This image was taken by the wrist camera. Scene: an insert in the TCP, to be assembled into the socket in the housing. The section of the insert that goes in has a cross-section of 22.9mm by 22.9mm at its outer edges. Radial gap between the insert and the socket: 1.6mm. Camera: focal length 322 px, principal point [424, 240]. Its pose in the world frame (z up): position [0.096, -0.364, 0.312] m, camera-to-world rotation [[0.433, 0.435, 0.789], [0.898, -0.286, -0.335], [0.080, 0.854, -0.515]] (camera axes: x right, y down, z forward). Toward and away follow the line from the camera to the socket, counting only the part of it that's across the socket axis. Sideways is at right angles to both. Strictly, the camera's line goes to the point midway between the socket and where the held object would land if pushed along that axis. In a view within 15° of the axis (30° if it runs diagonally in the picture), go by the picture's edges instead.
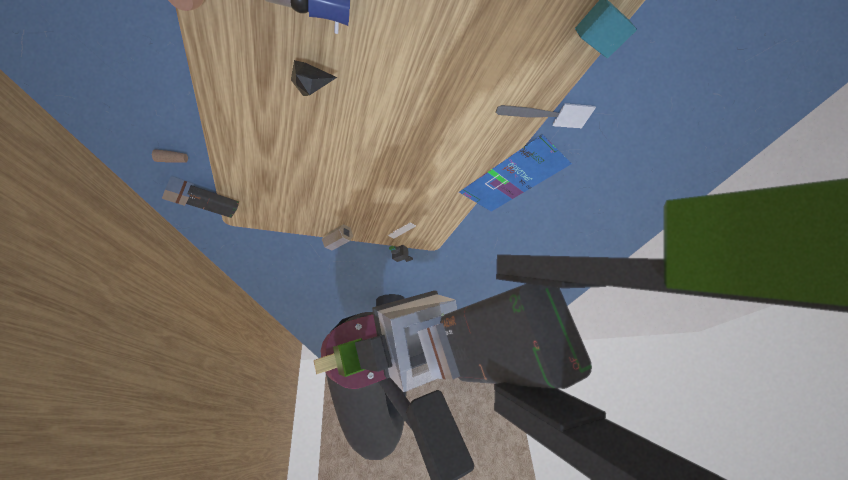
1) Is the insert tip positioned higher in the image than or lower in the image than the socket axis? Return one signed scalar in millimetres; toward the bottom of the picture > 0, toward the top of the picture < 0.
-2
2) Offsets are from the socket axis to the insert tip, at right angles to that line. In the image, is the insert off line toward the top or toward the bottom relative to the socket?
Toward the top
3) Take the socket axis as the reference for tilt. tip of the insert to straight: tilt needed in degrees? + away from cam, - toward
-14°
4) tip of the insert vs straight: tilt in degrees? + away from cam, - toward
+14°
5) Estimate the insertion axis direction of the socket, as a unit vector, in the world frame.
[0.54, -0.69, -0.48]
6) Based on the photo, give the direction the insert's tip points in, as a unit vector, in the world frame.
[0.69, -0.70, -0.18]
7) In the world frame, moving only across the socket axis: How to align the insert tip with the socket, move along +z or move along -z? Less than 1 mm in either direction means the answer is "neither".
+z
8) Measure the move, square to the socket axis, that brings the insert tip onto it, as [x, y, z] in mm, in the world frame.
[0.3, -1.1, 1.9]
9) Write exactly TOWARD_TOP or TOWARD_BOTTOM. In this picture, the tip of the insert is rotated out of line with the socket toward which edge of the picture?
TOWARD_BOTTOM
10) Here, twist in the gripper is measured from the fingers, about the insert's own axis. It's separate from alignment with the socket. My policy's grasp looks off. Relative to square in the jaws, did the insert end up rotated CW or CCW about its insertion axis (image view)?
CCW
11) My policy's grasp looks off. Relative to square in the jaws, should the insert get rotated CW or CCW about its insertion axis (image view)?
CW
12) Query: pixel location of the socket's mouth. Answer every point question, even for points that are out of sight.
[431, 344]
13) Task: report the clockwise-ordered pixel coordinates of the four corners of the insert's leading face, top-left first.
[418, 332], [454, 320], [468, 361], [431, 376]
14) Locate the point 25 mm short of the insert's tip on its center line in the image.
[465, 343]
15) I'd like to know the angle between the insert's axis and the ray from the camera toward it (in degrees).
23
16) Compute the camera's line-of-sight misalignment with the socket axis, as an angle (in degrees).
31
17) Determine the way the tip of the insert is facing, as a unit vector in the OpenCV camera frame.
[-0.34, 0.35, 0.87]
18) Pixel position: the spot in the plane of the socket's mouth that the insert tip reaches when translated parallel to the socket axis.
[432, 340]
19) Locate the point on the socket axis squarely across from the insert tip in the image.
[442, 351]
